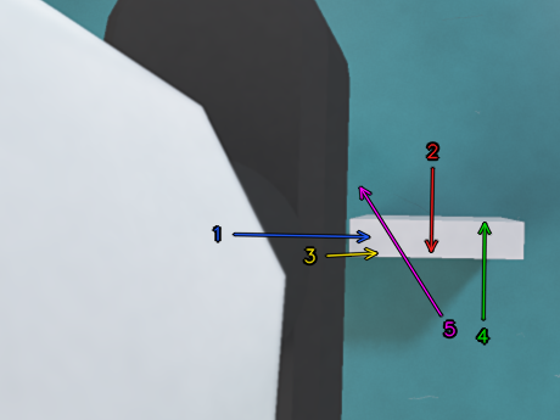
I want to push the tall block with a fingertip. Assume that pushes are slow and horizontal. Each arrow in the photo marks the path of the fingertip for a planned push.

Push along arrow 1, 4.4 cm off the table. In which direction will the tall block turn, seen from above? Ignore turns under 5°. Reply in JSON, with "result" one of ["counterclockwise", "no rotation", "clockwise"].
{"result": "no rotation"}
